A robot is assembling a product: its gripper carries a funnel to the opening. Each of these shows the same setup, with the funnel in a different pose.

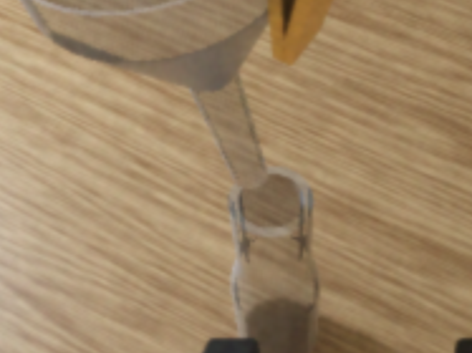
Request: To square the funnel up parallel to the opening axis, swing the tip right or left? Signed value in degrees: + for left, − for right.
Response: 9
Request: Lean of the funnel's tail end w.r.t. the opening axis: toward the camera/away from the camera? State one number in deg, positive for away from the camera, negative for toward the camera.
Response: -2
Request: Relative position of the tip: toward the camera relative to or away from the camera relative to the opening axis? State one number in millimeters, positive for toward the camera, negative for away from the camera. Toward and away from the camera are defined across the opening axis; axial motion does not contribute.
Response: -2.0
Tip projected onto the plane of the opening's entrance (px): [252, 195]
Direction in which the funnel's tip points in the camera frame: [0.11, 0.44, 0.89]
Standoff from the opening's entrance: 9.5 mm

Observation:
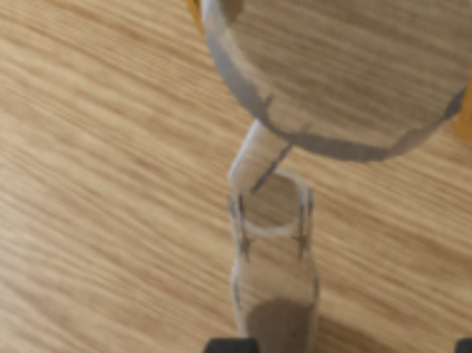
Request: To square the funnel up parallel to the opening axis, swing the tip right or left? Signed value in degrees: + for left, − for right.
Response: -17
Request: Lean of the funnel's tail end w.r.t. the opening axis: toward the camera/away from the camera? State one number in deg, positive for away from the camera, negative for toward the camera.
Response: -14
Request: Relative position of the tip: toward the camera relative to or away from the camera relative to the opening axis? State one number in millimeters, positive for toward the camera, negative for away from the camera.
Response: -5.2
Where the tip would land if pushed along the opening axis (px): [245, 186]
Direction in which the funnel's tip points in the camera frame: [-0.36, 0.27, 0.89]
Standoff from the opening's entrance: 2.8 mm

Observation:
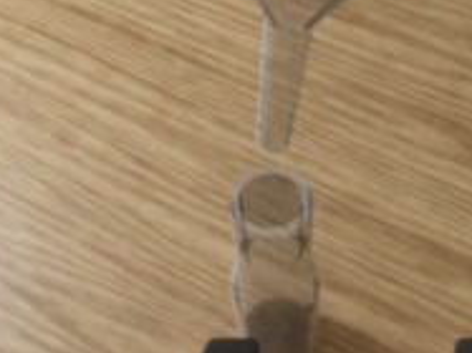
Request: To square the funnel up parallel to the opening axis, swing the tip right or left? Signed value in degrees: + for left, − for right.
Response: -8
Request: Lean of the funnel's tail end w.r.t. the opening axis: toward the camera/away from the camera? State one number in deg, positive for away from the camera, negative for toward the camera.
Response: 5
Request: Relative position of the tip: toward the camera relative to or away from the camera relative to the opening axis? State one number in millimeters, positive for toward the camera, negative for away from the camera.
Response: -12.4
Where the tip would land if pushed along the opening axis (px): [274, 162]
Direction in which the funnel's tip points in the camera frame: [-0.17, 0.56, 0.81]
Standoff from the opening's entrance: 9.4 mm

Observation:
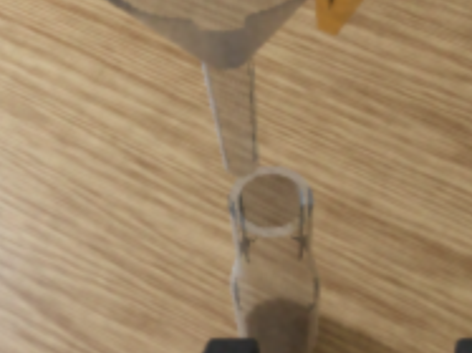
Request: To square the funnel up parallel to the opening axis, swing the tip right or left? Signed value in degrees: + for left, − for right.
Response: 1
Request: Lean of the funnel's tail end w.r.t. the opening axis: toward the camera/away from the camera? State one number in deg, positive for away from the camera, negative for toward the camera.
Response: 0
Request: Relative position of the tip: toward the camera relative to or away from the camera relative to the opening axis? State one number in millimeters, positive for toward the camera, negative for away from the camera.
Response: -4.7
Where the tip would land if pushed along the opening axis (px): [244, 187]
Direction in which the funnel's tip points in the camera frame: [-0.03, 0.48, 0.88]
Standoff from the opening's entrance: 11.0 mm

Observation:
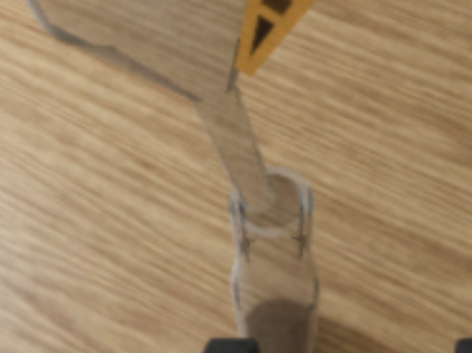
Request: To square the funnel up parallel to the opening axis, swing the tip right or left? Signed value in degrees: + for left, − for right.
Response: 12
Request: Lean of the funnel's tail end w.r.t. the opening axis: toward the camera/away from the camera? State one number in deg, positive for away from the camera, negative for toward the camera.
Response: 8
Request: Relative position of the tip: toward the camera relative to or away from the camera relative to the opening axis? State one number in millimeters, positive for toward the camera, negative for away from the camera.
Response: 1.5
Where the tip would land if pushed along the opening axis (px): [258, 205]
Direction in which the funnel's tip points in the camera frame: [0.18, 0.57, 0.80]
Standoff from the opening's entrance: 2.9 mm

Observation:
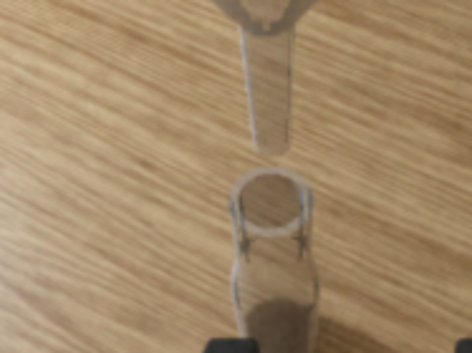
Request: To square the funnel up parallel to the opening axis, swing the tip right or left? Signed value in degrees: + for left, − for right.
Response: 0
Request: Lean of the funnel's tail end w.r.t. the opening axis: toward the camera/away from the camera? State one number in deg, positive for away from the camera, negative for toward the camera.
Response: 0
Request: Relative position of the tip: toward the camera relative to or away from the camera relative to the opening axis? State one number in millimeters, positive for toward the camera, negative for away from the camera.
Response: -1.8
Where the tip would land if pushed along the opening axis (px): [274, 194]
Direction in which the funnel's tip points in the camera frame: [-0.05, 0.48, 0.88]
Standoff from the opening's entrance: 21.9 mm

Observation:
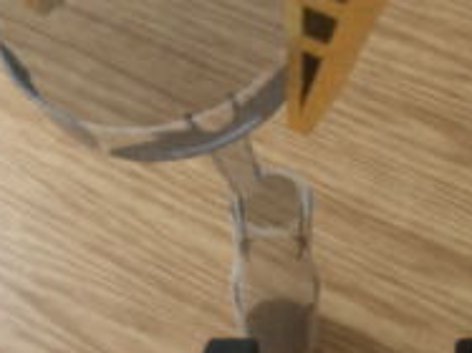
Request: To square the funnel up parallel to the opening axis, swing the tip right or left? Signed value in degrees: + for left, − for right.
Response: 8
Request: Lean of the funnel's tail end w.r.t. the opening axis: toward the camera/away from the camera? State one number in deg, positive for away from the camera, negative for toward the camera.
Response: -12
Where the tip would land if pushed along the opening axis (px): [248, 200]
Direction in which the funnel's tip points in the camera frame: [0.07, 0.27, 0.96]
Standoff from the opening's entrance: 8.3 mm

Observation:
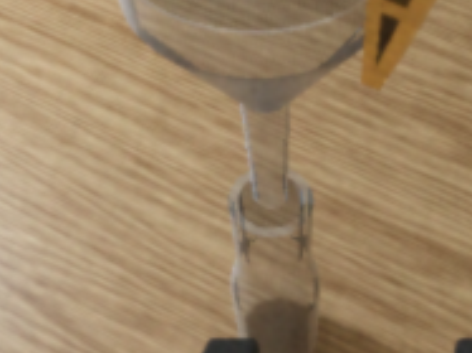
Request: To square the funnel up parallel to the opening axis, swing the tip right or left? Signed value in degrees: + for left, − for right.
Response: 0
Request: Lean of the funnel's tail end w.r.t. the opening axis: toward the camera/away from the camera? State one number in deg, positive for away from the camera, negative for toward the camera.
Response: 0
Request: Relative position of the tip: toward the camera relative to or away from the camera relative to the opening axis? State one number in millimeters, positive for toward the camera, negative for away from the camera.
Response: 0.0
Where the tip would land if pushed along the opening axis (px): [271, 200]
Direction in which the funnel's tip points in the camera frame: [-0.05, 0.48, 0.87]
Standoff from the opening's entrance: 2.5 mm
